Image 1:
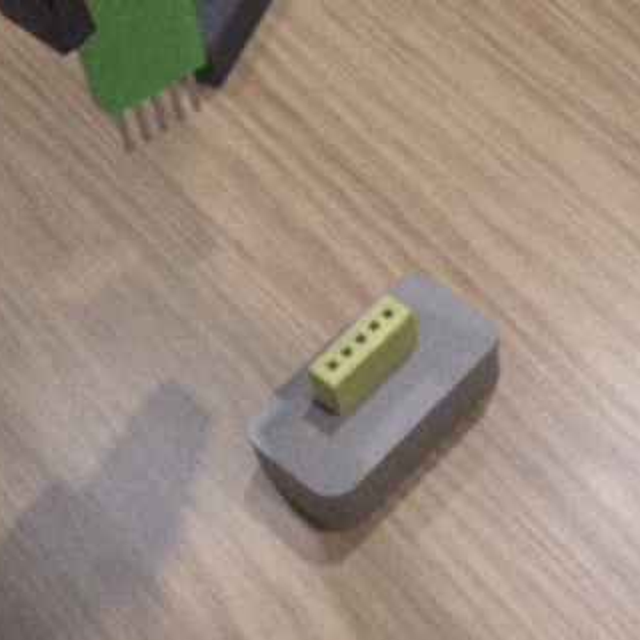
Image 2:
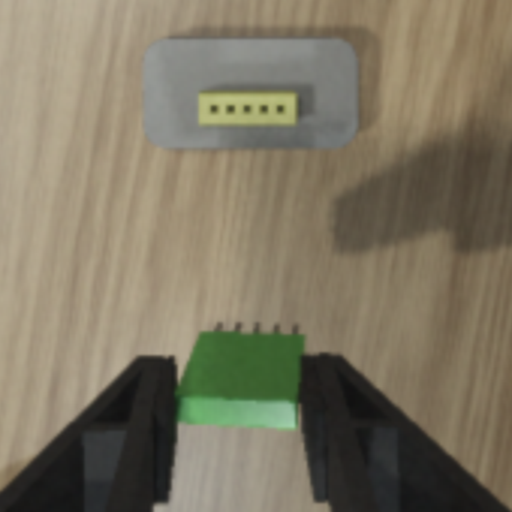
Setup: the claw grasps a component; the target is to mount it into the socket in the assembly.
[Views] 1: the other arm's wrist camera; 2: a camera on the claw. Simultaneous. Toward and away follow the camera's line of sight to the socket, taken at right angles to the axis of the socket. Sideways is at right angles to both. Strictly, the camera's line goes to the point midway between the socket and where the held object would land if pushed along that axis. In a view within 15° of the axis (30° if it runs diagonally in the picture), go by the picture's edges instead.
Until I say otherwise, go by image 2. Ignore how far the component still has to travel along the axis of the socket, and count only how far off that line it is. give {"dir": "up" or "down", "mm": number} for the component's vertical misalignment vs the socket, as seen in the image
{"dir": "down", "mm": 37.1}
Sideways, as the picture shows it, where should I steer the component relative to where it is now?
Further left
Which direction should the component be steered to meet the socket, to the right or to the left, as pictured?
It should be steered to the left.
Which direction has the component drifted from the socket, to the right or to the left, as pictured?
It has drifted to the right.
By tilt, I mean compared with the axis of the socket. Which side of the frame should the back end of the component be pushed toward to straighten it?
Right
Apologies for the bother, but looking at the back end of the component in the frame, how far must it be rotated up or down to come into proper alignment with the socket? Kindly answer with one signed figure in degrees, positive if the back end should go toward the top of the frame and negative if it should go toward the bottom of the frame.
+5°
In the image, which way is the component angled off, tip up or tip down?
Tip up
